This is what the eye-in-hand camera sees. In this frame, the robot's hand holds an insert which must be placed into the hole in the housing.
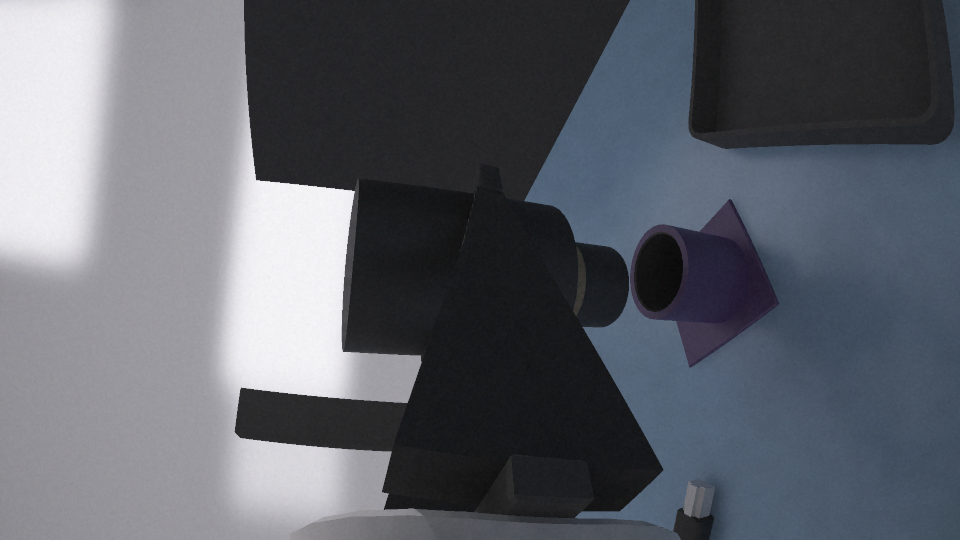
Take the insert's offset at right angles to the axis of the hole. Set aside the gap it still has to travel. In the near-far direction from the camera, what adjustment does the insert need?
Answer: Move it nearer the camera.

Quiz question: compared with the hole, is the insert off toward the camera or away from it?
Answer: Away from it

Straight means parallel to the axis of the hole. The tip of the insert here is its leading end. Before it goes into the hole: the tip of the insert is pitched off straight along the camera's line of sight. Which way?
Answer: Away from the lens

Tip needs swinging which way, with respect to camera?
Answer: Toward the camera.

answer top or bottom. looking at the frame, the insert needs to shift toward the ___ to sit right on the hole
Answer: top

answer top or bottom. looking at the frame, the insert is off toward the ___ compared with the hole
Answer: bottom
